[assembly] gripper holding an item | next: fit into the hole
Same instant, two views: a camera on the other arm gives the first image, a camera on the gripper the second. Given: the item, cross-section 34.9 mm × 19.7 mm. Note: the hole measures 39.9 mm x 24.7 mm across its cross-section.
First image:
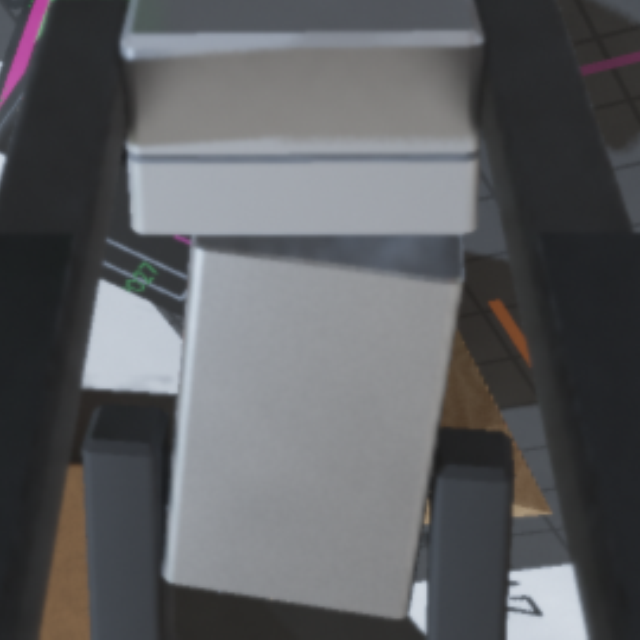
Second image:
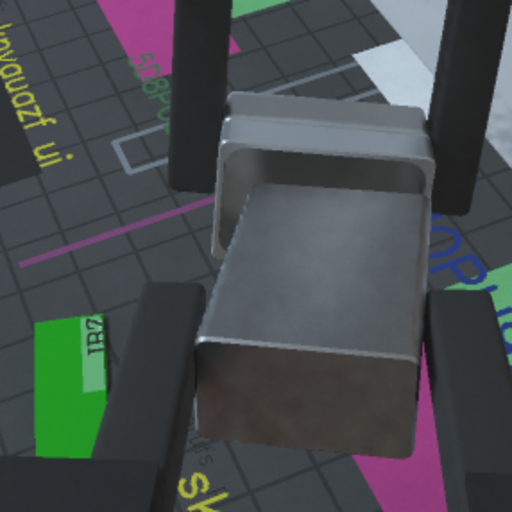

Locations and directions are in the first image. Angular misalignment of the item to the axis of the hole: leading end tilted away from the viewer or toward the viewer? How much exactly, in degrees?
0°
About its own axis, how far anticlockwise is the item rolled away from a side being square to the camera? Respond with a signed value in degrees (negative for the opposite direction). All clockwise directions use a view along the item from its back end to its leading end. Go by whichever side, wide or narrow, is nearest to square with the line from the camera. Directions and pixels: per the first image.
-1
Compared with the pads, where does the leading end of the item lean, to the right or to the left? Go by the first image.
Right
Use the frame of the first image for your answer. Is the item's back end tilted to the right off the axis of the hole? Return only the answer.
No
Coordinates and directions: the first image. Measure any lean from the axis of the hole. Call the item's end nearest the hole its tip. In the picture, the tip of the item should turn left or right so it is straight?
left
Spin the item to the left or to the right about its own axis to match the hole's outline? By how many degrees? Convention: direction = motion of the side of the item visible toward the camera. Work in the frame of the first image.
4° right
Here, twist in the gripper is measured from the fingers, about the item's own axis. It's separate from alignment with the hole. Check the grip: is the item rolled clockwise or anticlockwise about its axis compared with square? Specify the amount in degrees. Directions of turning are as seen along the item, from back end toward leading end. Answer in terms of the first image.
1° clockwise
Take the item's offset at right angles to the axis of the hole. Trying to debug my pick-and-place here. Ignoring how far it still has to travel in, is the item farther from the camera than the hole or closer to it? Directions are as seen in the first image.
Farther
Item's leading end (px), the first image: (330, 223)
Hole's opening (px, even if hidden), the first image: (302, 179)
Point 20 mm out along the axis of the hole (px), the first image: (304, 310)
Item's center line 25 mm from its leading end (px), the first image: (310, 379)
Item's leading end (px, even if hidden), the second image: (338, 232)
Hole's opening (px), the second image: (320, 210)
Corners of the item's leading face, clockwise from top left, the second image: (252, 183), (429, 196), (422, 281), (252, 267)
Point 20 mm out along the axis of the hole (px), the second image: (321, 261)
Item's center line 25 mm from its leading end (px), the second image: (324, 299)
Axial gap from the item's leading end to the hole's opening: 7.0 mm
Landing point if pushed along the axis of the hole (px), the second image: (337, 216)
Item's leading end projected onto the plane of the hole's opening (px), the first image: (329, 176)
